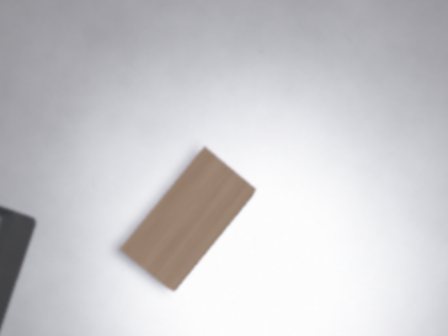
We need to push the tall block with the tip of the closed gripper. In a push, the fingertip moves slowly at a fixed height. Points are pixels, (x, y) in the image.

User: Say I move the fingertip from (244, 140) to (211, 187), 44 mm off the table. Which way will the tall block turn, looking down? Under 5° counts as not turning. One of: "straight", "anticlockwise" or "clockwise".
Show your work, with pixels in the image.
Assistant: In the image, it goes mostly down.
The center of mass is at (189, 221).
The push's line passes through the center of mass.
Pushing down, through the center of mass, slides it with almost no turn.
Answer: straight
